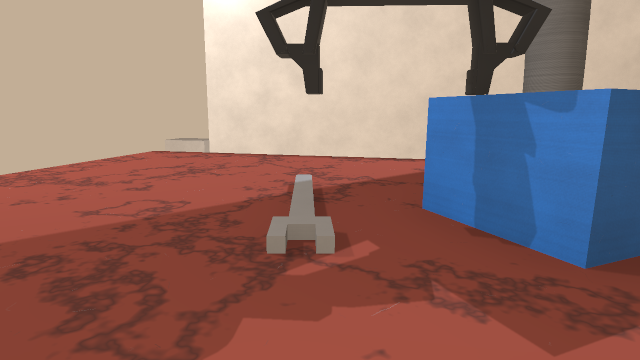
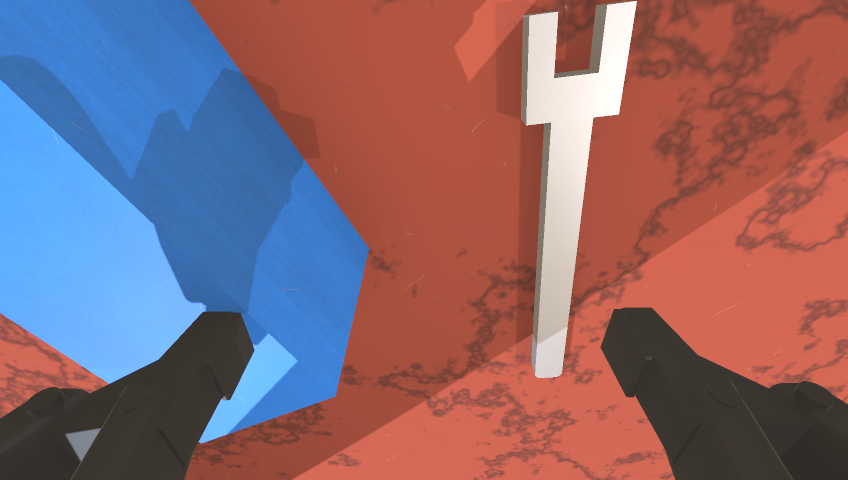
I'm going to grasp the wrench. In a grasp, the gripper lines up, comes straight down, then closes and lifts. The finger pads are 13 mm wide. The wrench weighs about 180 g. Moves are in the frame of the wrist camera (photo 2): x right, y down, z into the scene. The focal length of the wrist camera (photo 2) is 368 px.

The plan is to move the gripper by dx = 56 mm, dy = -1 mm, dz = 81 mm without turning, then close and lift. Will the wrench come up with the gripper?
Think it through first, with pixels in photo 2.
Open fingertips: [456, 285] and [640, 283]
Their height above the table: 5 mm
Way in: clear.
The fingers overlap it by 3 mm from their tips.
Width at the pads: 14 mm
Once gripped, the pads press on it head-on.
Weight: about 180 g
Center of mass: [558, 225], 30 mm horizontally from the middle of where it's gripped
The pads can hold that.
Answer: Yes

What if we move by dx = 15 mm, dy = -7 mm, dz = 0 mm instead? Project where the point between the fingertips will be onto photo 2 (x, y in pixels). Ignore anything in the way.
[490, 300]

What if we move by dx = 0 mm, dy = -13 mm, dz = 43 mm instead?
[425, 262]

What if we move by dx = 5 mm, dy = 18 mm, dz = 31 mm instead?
[442, 363]

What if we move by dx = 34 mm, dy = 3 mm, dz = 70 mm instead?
[506, 295]

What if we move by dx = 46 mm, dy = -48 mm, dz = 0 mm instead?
[622, 127]

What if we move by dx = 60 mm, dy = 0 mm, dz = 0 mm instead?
[684, 329]

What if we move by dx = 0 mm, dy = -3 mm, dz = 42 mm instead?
[425, 290]
